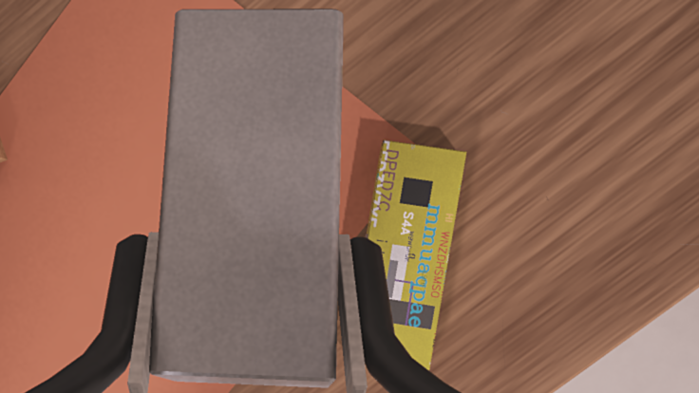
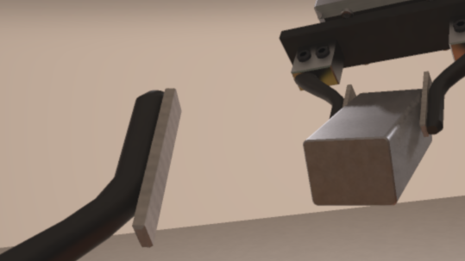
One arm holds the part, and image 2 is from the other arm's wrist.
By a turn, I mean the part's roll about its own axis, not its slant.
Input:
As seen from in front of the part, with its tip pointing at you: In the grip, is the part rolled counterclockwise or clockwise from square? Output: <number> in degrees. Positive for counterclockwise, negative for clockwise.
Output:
-5
